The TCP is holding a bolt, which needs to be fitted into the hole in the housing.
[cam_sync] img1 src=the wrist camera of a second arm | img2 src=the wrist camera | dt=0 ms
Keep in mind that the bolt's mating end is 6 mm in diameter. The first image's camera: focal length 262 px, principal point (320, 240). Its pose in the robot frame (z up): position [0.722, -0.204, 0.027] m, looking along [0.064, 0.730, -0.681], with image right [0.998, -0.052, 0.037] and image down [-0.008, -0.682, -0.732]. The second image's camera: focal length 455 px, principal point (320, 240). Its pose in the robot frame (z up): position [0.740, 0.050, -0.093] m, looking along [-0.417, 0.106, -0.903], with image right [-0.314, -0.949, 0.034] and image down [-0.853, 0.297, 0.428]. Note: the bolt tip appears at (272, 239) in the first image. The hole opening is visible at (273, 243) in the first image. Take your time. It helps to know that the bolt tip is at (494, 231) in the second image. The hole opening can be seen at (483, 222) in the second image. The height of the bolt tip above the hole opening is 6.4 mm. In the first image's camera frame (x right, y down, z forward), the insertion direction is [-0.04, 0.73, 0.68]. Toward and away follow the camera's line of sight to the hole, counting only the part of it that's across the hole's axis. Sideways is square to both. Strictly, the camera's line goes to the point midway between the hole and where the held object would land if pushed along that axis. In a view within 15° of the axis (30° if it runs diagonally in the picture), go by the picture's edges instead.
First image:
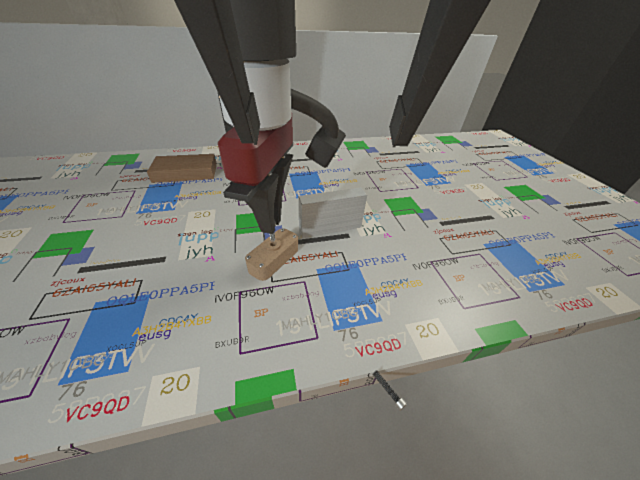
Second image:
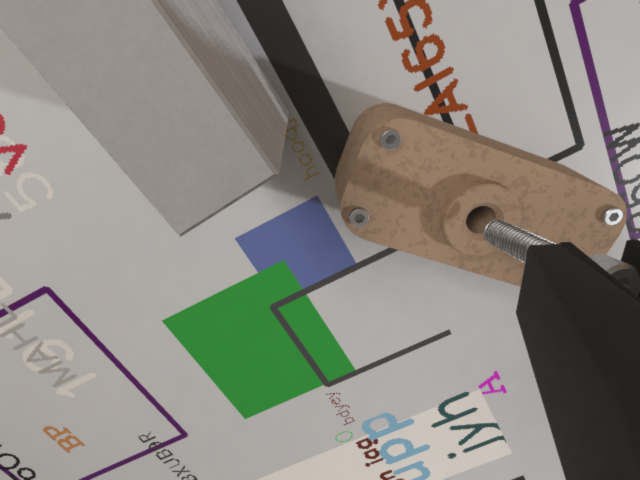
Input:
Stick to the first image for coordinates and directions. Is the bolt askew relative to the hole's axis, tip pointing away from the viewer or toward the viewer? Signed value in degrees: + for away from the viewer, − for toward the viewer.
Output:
13
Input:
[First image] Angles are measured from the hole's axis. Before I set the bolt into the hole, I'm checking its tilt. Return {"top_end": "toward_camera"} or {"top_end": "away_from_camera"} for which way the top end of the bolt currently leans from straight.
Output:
{"top_end": "toward_camera"}
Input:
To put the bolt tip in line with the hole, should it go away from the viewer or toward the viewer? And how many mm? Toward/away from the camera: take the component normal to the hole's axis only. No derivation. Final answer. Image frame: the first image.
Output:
0 mm
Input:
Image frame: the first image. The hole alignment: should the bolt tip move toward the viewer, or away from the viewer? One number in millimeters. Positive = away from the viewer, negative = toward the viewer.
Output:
0
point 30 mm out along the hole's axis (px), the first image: (270, 223)
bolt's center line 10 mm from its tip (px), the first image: (272, 234)
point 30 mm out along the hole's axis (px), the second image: (543, 288)
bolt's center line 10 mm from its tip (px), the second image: (523, 245)
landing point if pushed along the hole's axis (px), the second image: (484, 220)
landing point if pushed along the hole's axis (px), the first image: (273, 243)
